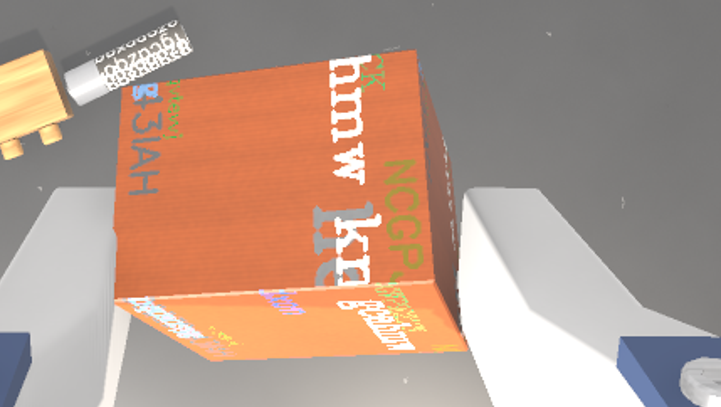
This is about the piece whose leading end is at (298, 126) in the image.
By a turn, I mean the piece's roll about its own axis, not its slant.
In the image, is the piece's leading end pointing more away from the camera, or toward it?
Away

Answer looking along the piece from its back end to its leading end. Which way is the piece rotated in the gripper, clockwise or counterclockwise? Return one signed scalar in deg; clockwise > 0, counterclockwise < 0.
-17

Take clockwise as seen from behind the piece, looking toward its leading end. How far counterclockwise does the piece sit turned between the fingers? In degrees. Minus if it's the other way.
17
